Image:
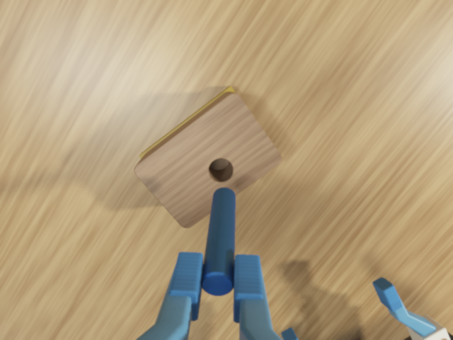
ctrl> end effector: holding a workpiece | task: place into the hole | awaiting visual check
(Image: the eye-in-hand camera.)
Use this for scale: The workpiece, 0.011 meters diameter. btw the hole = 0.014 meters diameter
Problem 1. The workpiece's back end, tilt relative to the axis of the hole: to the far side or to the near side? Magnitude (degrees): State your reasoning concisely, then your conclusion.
Tip at (224, 196)
50 mm back along its center line: (217, 277)
If it were straight, that would be at (235, 252)
The difference has a component of 22.9 px to the far side
At about 2.64 px/mm, that's 22.9 / 2.64 = 8.7 mm
Its back end leans asin(8.7 / 50) = 10° that way, so its tip points to the near side
So: far side, 10°
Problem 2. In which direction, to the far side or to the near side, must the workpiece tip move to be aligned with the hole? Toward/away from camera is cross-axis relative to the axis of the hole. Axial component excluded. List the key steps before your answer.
Tip at (224, 196), hole at (220, 170)
Gap along the axis ≈ 27.1 mm
Pushed straight in, it lands at (221, 178)
Its miss has a component of 8.3 px to the far side
Scale that way ≈ 1.68 px/mm
Offset = 8.3 / 1.68 = 4.9 mm
So: near side
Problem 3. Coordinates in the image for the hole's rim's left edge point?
(208, 172)
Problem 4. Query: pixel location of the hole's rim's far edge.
(223, 182)
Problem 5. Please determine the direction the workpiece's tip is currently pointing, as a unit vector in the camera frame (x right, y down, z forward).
[0.04, -0.46, 0.89]
